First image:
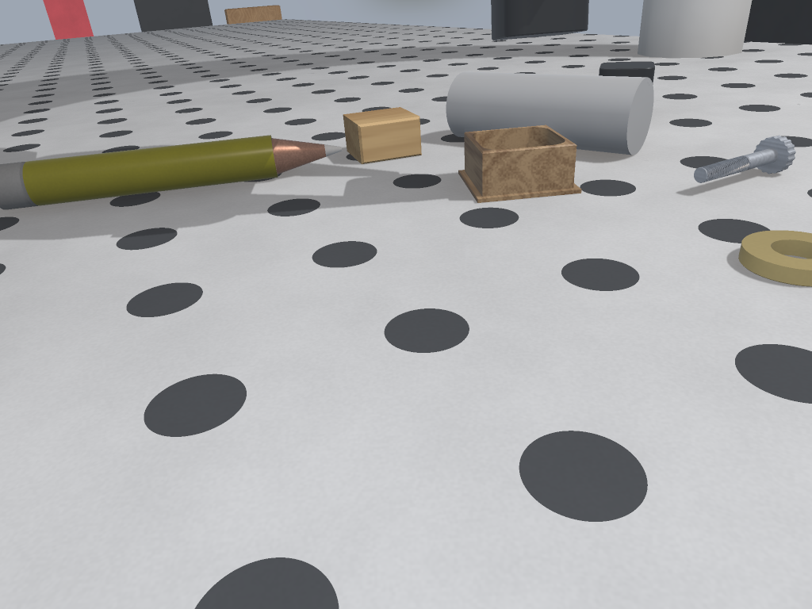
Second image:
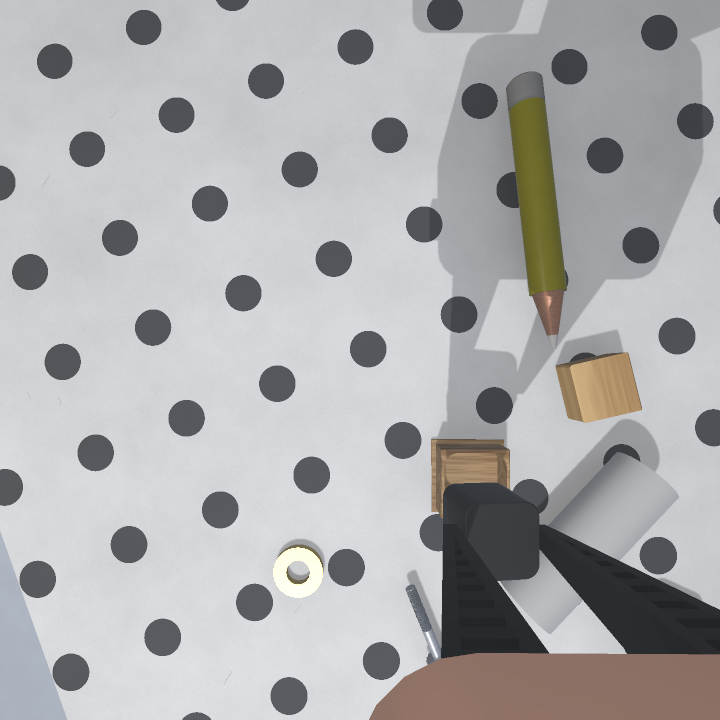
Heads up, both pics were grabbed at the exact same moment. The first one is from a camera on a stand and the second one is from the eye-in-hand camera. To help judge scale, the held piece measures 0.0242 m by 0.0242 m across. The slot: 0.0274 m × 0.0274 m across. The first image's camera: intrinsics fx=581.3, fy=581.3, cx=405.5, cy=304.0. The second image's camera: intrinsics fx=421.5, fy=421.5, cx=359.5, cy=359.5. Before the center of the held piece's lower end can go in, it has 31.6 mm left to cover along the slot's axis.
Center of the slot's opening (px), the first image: (516, 137)
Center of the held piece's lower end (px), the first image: (537, 35)
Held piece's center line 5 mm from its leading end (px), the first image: (537, 17)
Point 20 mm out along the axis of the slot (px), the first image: (518, 74)
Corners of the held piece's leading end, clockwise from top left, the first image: (488, 41), (508, 36), (593, 29), (563, 34)
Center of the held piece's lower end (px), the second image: (474, 515)
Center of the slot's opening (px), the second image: (475, 484)
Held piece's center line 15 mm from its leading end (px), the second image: (491, 531)
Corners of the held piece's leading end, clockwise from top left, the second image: (442, 483), (506, 481), (506, 547), (442, 550)
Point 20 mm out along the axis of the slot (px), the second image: (489, 498)
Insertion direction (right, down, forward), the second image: [0.01, 0.02, 1.00]
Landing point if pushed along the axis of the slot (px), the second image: (455, 490)
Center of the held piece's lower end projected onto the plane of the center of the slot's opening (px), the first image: (533, 142)

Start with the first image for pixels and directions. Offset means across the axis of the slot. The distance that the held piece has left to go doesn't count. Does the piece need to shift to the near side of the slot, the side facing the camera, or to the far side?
far

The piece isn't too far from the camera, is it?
No, it isn't.

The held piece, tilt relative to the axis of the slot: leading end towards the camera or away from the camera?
Towards

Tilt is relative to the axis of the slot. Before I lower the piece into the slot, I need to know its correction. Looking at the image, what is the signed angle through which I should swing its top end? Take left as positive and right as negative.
-2°

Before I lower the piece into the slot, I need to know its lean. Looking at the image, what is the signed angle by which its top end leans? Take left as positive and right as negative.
2°
